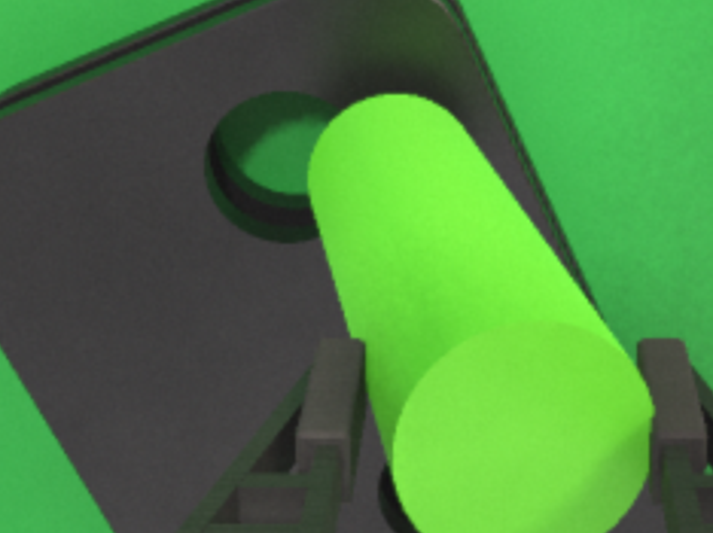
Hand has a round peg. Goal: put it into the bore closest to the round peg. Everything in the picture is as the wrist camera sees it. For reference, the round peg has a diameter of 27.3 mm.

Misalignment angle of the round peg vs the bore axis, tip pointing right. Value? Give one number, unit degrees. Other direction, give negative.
-8
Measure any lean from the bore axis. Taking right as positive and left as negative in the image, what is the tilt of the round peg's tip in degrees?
-8°
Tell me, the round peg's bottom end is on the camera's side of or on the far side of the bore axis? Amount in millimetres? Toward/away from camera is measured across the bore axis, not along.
Camera's side, 5 mm
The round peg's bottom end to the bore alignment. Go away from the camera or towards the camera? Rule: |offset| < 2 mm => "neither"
Away
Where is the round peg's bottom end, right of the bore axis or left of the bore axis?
Right
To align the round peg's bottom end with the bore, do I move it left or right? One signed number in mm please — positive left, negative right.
+17
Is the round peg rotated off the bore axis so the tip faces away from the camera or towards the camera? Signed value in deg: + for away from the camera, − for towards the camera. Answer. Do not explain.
+6
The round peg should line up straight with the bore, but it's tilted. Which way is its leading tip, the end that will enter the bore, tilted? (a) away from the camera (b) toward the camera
a
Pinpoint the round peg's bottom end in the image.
[393, 176]
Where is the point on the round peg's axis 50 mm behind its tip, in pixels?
[448, 289]
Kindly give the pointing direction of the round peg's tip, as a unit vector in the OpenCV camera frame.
[-0.21, -0.22, 0.95]
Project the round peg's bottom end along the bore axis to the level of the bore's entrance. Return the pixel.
[393, 150]
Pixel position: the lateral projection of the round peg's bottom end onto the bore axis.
[281, 195]
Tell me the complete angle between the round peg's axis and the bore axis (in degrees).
10°
